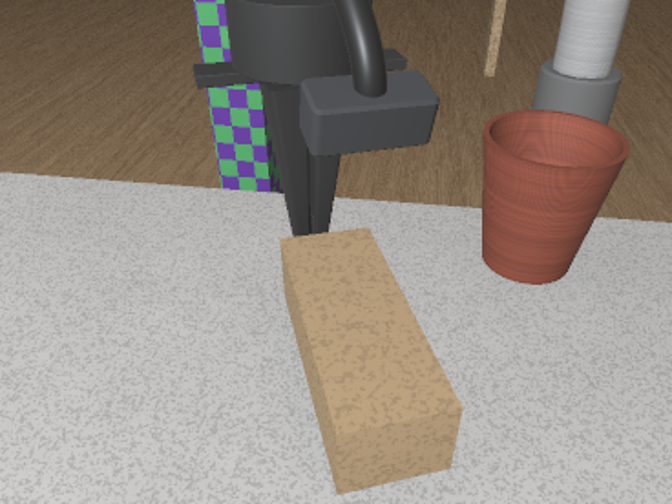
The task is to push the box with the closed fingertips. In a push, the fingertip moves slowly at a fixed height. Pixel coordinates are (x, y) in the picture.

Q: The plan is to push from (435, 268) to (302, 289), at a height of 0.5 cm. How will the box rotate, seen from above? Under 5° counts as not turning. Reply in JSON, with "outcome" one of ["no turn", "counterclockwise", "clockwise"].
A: {"outcome": "counterclockwise"}
